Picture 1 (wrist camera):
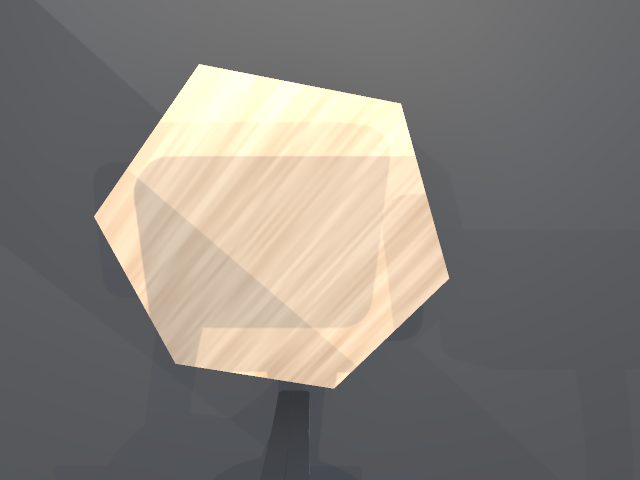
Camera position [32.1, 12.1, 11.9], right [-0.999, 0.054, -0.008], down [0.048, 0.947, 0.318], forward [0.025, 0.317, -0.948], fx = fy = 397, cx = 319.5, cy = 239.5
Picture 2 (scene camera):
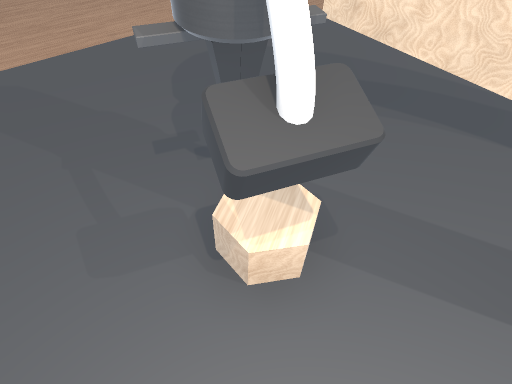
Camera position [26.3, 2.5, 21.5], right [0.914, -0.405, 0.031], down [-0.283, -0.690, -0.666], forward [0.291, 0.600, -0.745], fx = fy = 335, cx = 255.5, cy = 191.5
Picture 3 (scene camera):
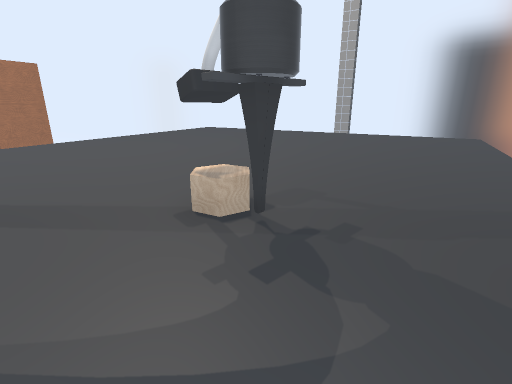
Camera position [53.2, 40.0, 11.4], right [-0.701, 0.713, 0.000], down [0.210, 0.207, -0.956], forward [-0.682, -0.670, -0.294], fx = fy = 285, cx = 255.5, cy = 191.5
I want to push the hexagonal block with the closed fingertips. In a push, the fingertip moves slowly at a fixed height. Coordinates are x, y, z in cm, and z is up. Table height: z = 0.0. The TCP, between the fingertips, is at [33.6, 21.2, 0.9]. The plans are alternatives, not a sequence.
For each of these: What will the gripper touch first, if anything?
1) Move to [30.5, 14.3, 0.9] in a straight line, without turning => The hexagonal block
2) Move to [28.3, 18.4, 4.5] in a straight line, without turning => Nothing
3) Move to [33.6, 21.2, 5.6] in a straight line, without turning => Nothing
